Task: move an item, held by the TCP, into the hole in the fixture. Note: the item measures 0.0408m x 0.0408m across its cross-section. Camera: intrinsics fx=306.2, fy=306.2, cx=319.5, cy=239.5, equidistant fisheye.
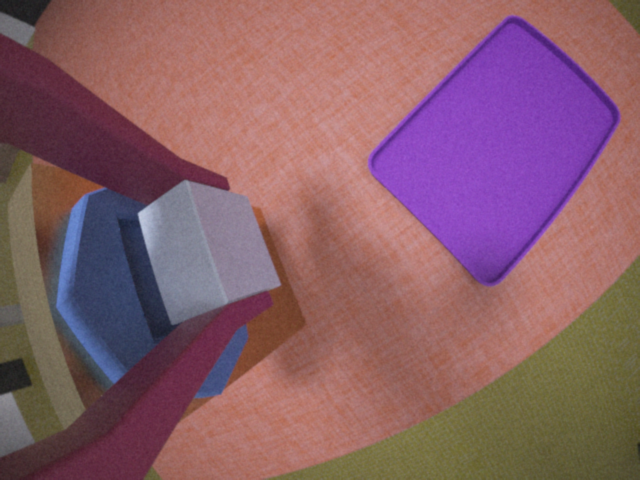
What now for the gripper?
It's lined up and straight, so push it straight in.
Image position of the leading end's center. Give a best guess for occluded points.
(188, 264)
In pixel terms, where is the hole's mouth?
(176, 270)
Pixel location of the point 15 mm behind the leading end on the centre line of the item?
(216, 250)
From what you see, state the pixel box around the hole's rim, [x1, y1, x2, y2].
[120, 216, 226, 338]
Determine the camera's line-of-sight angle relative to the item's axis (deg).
51
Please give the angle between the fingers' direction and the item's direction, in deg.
90
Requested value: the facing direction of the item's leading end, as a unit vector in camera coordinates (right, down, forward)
[-0.89, 0.39, 0.25]
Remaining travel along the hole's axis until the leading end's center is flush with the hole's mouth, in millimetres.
7 mm
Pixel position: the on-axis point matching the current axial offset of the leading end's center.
(188, 264)
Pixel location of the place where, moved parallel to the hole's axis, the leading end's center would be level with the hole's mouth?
(176, 270)
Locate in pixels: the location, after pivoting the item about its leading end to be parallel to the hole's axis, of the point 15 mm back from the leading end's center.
(215, 250)
